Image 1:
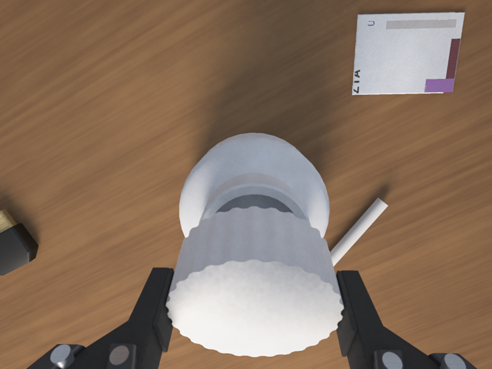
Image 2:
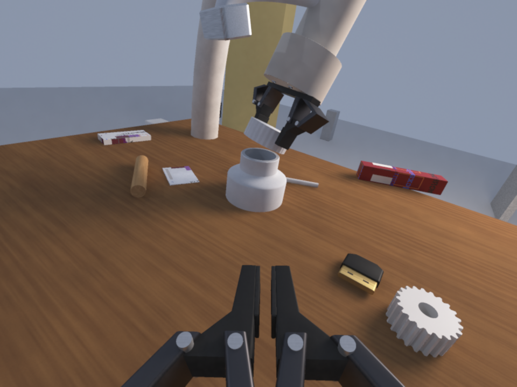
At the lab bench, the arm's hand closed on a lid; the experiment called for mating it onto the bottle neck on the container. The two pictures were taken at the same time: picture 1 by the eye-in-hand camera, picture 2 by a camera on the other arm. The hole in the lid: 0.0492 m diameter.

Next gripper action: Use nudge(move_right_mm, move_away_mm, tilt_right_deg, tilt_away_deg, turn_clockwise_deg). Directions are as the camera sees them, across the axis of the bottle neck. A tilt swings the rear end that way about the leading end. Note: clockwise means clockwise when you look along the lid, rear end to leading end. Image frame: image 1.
nudge(0.1, -2.6, 1, -21, 0)
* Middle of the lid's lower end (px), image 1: (254,262)
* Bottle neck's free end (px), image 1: (254,239)
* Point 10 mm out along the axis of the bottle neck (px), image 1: (254,251)
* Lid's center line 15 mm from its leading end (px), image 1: (254,299)
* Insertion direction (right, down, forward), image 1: [0.02, -0.26, 0.97]
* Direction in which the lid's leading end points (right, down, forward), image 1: [0.03, -0.59, 0.80]
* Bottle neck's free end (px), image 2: (260,154)
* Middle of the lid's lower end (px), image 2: (264,143)
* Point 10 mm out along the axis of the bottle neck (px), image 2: (261,146)
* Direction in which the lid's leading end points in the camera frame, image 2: [-0.45, 0.84, 0.29]
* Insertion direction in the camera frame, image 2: [-0.14, 0.87, 0.48]
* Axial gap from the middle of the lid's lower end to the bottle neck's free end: 13.9 mm
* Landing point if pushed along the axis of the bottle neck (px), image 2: (262,154)
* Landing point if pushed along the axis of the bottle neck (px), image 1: (254,245)
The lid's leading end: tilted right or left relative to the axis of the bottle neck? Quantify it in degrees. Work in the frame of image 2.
19 degrees left
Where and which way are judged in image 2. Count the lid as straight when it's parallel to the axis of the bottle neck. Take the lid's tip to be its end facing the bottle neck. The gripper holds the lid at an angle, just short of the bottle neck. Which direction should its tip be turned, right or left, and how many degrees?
Right, 19 degrees
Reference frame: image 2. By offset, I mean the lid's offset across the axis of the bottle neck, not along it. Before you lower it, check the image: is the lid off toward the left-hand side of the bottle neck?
No
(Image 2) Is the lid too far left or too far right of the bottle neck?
right
